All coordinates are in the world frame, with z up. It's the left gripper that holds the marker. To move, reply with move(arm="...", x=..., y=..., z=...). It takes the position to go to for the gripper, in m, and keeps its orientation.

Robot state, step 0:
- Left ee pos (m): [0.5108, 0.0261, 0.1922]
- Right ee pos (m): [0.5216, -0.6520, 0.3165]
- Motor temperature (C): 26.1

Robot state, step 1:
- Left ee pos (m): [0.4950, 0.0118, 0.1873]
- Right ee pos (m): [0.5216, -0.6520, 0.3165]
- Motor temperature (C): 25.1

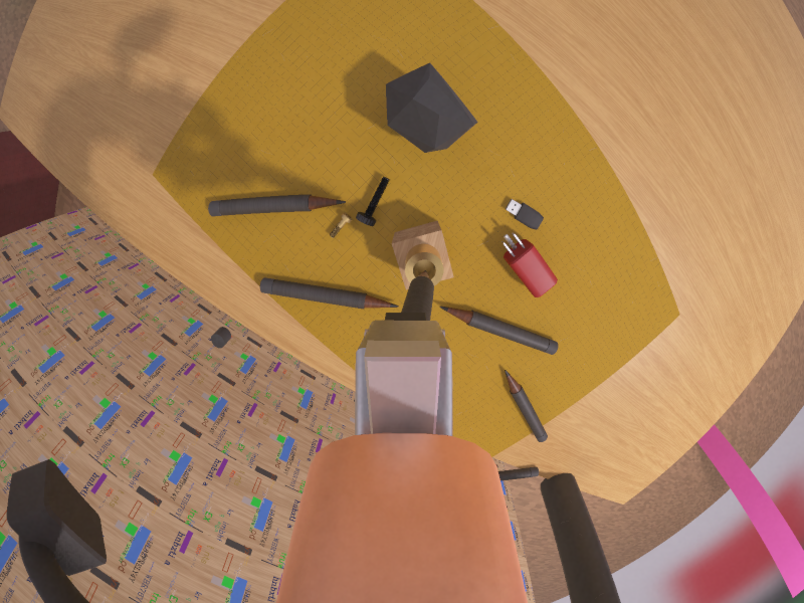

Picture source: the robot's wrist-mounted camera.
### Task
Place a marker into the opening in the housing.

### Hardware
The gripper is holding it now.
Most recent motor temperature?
25.1 C
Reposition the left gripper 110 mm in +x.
move(arm="left", x=0.6050, y=0.0118, z=0.1873)
